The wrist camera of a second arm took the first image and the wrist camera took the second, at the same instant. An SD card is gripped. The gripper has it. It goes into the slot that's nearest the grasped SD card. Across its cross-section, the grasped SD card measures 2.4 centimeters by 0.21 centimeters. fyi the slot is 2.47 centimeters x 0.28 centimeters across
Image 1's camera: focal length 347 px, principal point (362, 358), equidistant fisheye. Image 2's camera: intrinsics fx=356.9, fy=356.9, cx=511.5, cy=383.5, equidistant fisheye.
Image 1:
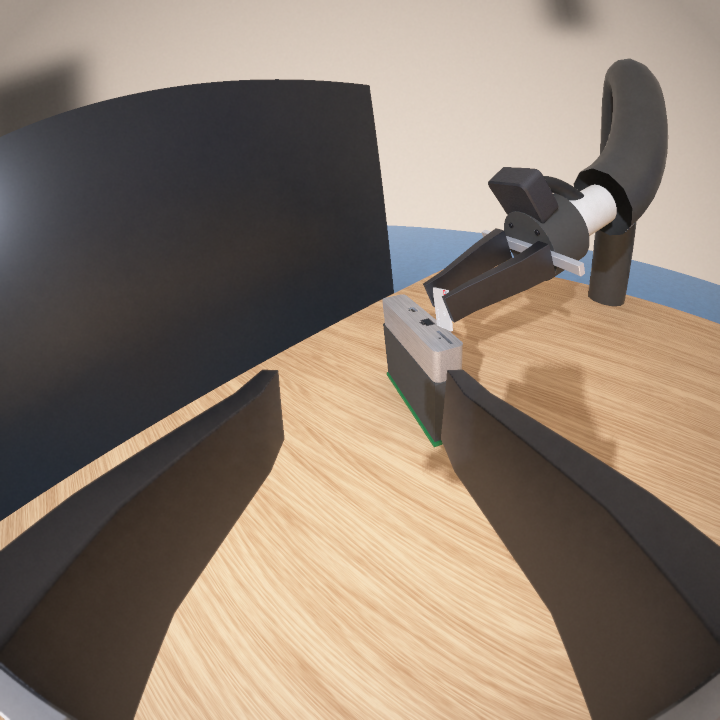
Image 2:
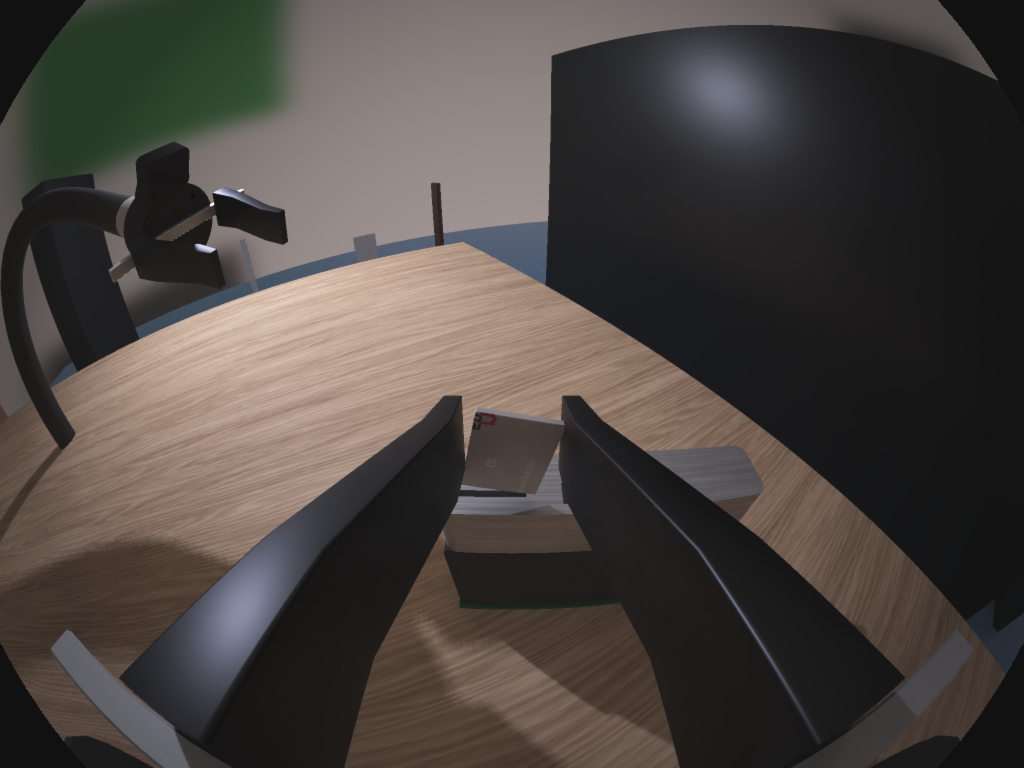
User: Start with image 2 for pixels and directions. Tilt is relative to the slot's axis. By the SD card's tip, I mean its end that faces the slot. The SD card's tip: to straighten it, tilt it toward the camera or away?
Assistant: Toward, by 2°.
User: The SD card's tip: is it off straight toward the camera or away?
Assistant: Away, by 2°.
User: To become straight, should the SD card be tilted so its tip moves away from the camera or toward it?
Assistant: It should be tilted so its tip moves toward the camera.
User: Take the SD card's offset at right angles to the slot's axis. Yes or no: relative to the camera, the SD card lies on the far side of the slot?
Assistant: No
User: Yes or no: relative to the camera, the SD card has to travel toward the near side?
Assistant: No
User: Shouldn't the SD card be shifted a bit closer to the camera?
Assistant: No
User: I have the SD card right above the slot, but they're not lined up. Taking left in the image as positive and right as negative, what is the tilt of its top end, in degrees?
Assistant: -12°
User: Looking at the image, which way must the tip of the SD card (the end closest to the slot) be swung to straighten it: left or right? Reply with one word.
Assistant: right
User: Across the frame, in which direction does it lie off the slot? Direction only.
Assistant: right
